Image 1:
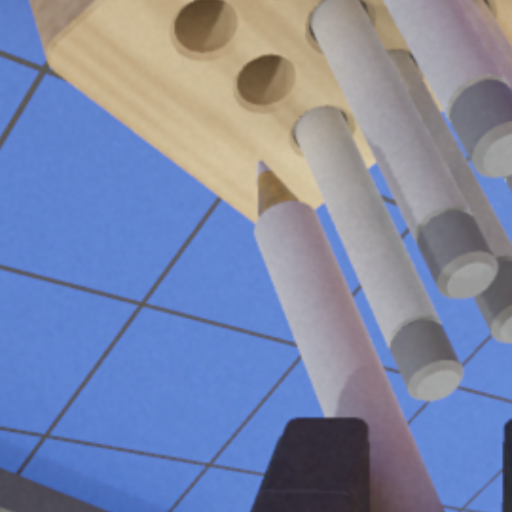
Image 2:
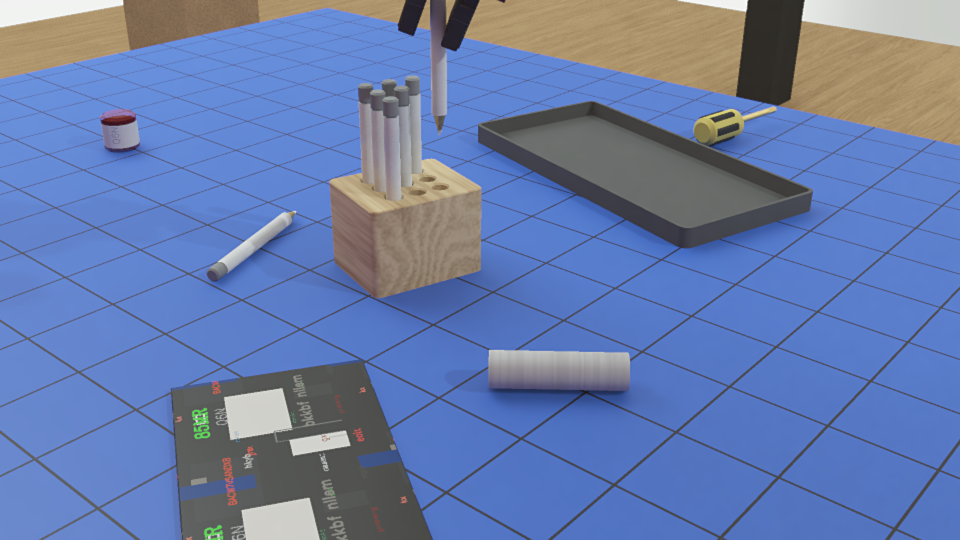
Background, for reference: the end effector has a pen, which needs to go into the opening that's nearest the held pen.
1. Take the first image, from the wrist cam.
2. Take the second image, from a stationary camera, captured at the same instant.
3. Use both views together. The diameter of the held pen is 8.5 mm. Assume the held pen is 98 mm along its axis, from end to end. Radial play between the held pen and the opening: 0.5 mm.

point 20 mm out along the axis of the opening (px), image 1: [243, 114]
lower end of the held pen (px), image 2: [439, 135]
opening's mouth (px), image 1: [207, 28]
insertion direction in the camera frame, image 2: [-0.01, 0.89, 0.45]
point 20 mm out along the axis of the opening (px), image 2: [439, 152]
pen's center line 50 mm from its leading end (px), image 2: [438, 45]
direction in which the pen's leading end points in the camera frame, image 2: [-0.01, 0.89, 0.45]
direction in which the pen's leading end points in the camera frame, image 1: [-0.34, -0.76, 0.55]

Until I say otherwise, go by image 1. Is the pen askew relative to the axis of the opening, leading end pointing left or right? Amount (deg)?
0°
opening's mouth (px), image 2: [439, 186]
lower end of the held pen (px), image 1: [260, 162]
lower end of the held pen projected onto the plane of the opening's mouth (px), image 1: [205, 27]
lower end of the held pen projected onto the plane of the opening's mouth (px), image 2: [440, 186]
